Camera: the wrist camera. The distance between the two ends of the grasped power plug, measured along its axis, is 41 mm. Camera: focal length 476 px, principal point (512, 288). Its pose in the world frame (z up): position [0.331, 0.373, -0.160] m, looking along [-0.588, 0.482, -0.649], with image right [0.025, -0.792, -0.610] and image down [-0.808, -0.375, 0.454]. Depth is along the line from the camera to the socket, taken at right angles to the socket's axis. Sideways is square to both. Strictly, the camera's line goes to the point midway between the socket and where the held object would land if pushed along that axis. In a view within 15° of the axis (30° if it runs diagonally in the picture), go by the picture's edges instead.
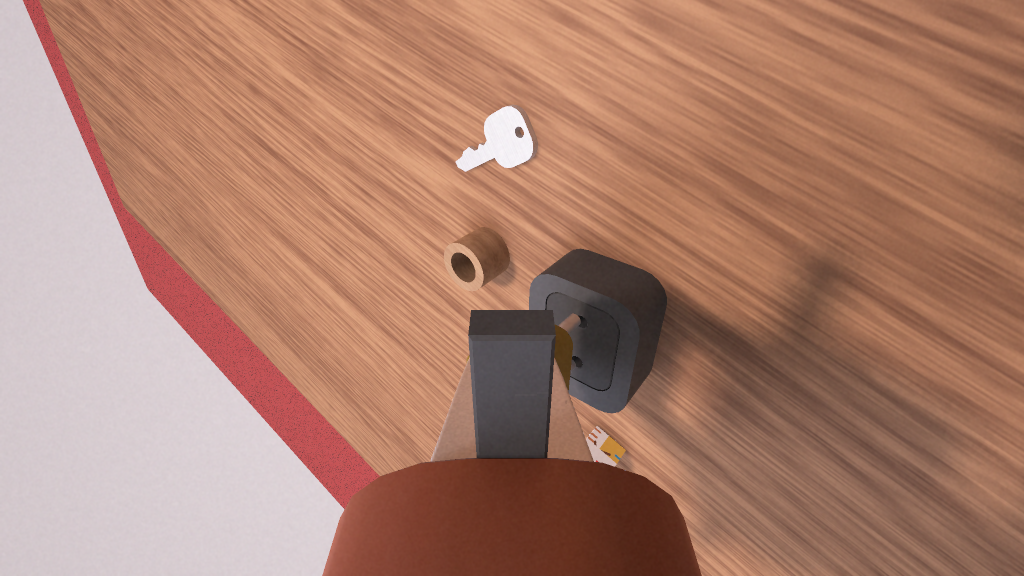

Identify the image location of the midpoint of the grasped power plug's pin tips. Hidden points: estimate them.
(573, 341)

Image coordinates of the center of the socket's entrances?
(578, 342)

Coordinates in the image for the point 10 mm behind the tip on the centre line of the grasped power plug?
(556, 357)

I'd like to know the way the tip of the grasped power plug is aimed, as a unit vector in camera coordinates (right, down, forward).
[0.62, -0.45, 0.65]

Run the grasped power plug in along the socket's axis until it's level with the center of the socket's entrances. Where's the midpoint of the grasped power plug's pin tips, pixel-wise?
(589, 325)

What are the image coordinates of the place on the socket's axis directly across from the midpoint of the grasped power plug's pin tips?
(562, 358)

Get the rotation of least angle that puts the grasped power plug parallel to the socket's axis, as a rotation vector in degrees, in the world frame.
[1, 0, 0]

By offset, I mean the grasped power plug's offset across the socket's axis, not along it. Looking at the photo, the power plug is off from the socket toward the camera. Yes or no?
Yes

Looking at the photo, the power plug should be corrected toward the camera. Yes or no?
No

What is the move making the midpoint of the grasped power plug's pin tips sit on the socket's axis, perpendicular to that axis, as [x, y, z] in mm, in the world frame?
[-9.8, 3.1, 0.0]

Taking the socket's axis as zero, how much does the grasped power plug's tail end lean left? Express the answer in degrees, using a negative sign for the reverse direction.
+1

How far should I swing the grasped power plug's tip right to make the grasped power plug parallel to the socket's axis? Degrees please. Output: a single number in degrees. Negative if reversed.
-1

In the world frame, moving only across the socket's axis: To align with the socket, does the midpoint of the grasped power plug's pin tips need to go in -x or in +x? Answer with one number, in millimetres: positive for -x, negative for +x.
+9.8

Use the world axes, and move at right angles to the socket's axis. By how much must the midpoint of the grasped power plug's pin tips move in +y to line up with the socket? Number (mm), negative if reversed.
+3.1

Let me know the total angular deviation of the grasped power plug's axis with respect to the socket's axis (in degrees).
1°

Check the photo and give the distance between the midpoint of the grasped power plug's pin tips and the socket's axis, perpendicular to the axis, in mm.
10.3 mm
